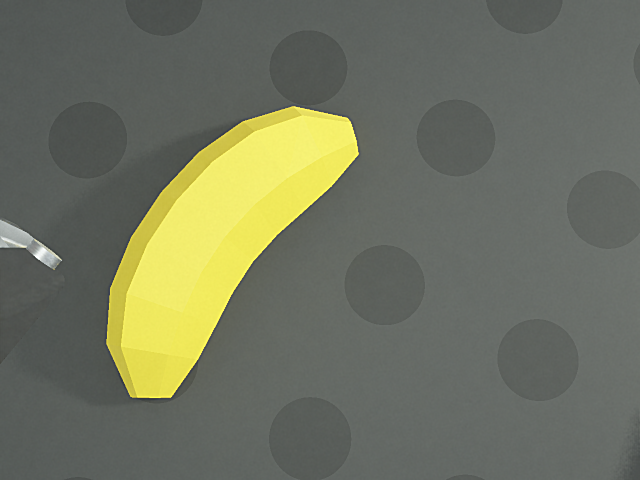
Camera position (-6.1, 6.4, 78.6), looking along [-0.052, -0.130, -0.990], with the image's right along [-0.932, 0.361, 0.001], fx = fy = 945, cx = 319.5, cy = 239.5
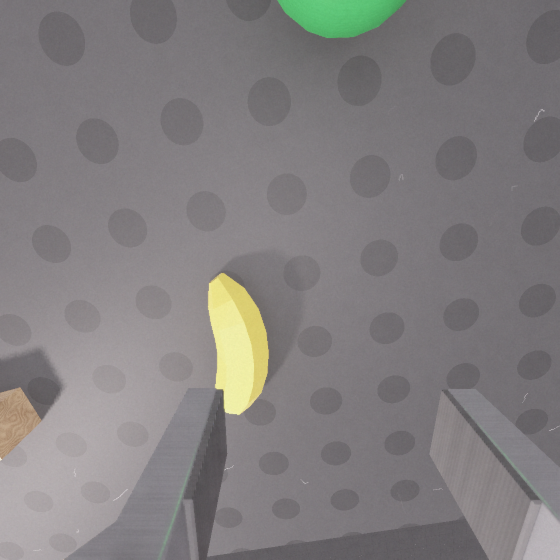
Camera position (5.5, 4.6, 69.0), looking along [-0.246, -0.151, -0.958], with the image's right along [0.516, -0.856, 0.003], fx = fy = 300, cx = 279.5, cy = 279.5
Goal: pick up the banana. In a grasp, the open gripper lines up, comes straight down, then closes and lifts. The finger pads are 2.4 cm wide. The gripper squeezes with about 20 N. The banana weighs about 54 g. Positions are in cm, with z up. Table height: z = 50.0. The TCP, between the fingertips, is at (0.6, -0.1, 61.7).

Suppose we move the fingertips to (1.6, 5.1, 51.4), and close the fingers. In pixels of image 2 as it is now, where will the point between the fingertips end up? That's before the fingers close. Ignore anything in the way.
(237, 245)

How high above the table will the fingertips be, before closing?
1.4 cm

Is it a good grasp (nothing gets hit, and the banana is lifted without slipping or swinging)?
No
